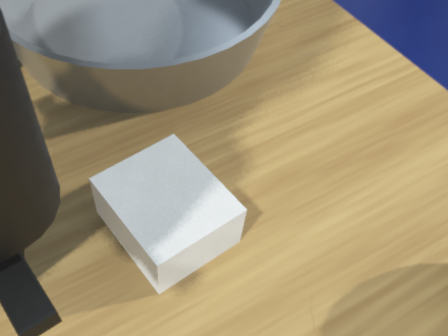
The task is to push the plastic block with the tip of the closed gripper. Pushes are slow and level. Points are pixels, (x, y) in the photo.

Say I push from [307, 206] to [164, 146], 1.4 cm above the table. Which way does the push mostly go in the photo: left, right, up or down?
left

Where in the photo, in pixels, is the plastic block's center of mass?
[166, 210]

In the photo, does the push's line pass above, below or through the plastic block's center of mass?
Above it

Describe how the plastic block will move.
It slides, and turns counterclockwise by about 15° (seen from above).
